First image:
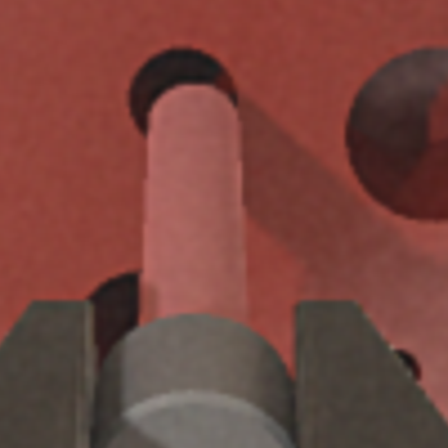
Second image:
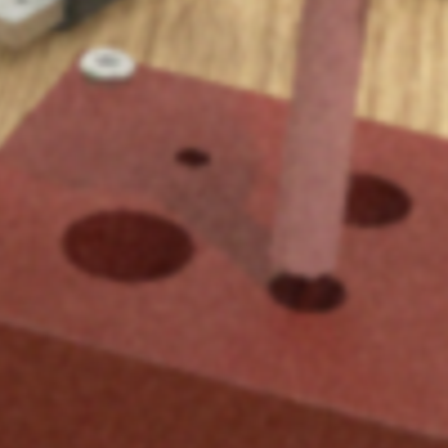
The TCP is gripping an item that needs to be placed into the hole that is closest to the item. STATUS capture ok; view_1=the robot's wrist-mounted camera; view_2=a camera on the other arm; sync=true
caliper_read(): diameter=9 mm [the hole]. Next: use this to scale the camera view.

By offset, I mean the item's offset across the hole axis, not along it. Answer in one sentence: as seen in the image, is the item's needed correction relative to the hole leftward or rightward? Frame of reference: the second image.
Its needed correction is rightward.
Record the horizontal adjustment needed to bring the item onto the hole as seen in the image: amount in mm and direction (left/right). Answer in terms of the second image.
0.8 mm right
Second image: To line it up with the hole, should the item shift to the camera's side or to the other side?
the camera's side
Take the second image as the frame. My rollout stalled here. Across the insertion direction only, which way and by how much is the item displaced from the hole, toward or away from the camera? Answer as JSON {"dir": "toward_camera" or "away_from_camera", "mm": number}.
{"dir": "away_from_camera", "mm": 1.1}
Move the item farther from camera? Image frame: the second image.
No
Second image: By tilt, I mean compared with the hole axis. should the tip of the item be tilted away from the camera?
yes
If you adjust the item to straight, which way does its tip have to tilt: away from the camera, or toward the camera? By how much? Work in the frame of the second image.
Away from the camera, 8 degrees
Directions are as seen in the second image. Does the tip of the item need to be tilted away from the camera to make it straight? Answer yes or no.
yes
